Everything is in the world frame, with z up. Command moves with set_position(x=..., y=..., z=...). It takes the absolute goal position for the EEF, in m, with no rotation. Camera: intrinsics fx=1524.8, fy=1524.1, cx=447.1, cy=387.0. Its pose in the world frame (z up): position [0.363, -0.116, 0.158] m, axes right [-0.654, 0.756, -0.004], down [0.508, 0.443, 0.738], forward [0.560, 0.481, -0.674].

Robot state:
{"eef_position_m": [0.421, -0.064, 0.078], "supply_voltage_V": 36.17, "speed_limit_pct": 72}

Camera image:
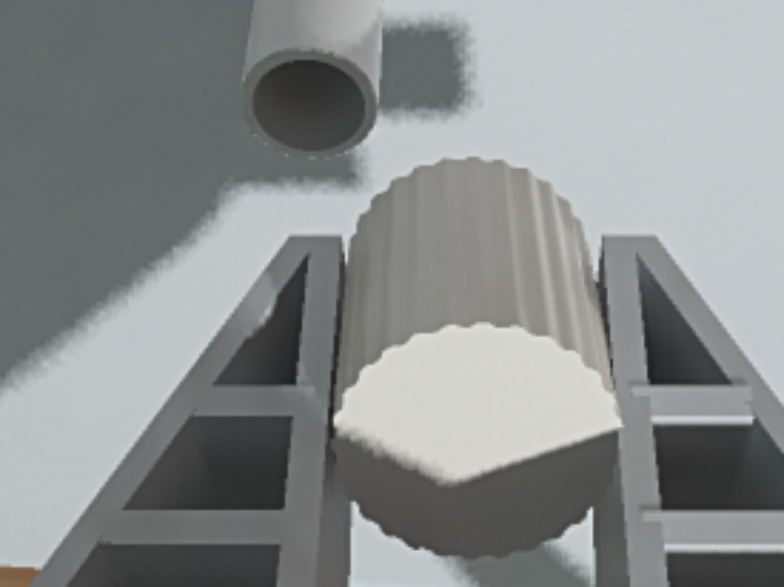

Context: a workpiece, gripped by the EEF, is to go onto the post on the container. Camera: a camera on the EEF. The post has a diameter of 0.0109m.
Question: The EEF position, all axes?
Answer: [0.421, -0.064, 0.078]
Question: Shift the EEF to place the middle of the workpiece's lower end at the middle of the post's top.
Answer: set_position(x=0.426, y=-0.076, z=0.064)
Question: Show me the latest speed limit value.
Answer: 72%
